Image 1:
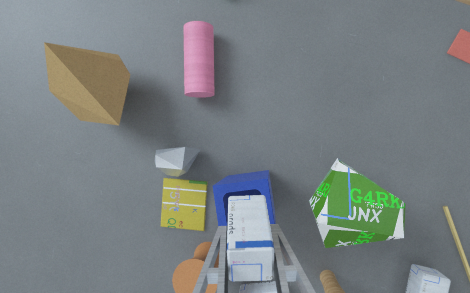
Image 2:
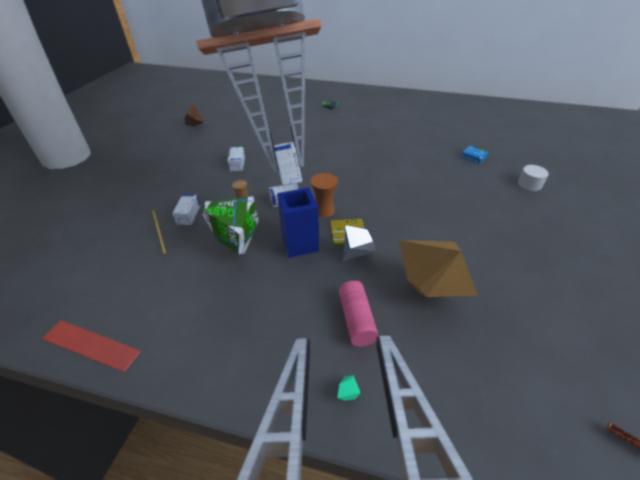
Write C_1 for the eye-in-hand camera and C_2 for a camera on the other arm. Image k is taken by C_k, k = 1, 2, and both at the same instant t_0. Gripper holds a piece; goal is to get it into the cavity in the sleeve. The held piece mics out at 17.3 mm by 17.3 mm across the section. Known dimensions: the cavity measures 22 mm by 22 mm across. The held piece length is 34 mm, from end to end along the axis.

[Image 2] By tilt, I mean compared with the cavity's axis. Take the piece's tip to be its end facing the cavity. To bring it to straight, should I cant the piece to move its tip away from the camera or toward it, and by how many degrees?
Tip away from the camera, 26°
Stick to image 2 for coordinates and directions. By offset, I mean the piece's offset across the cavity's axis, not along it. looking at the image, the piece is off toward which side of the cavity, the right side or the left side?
the left side
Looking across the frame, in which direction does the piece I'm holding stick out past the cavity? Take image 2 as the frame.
To the left.
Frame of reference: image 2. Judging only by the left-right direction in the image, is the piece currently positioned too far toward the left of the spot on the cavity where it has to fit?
Yes
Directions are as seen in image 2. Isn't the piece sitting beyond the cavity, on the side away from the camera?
No
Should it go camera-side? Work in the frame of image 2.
No.
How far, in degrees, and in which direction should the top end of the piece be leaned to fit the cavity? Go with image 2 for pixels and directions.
8° to the right
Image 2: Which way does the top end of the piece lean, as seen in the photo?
Left
